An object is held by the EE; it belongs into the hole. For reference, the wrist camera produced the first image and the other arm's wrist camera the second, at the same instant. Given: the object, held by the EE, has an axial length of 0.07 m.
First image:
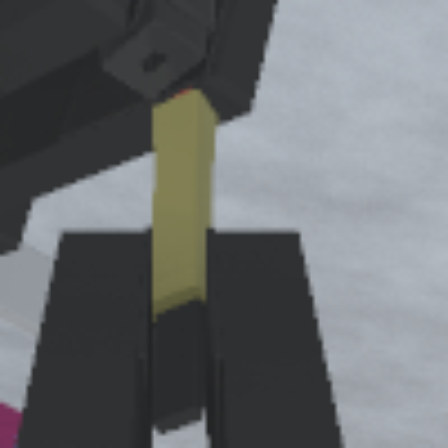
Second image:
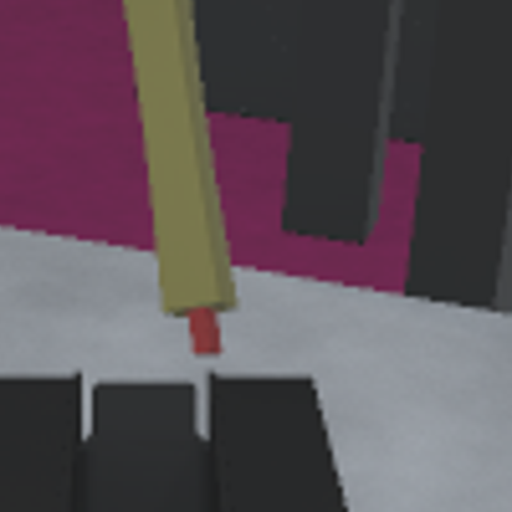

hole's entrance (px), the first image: (153, 61)
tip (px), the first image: (185, 96)
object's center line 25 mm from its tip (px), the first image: (183, 194)
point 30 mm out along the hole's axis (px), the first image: (149, 206)
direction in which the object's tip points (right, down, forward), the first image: [-0.01, -0.62, 0.78]
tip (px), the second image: (207, 354)
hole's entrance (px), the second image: (144, 382)
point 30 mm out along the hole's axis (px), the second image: (144, 108)
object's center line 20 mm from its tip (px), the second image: (182, 176)
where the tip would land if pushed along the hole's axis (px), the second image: (207, 382)
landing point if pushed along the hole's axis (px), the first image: (185, 83)
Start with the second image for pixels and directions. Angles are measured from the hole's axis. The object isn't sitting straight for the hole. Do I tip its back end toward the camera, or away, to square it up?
Toward
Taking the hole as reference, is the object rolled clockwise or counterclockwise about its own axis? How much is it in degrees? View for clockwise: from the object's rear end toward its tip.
Hard to tell from this view: somewhere between 23 deg clockwise and 17 deg counterclockwise. I'd look again from closer, or from another side.
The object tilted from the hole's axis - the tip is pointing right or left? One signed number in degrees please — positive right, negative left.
8
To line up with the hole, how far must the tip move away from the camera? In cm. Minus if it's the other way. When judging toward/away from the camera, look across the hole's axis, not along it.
-0.01
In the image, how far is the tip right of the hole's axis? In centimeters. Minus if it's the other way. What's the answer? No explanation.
0.68
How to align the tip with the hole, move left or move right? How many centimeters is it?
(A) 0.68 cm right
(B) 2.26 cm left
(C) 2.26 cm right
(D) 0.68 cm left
D
